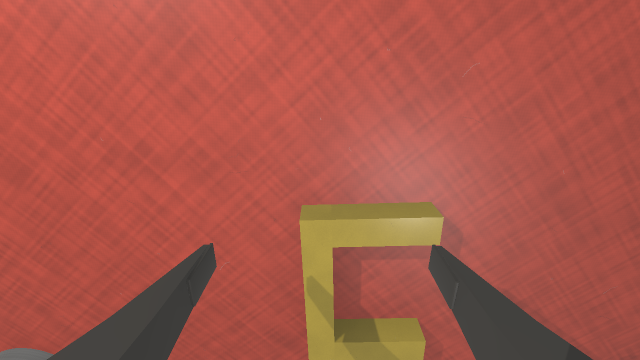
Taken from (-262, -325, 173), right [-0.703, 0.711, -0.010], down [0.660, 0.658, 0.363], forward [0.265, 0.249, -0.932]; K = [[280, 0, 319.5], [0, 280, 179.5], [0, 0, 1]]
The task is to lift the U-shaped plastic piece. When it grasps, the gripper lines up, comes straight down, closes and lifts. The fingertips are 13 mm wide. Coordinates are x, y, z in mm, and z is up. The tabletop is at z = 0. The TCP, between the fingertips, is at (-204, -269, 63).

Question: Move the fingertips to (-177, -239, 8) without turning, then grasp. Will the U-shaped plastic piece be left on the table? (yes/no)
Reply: no
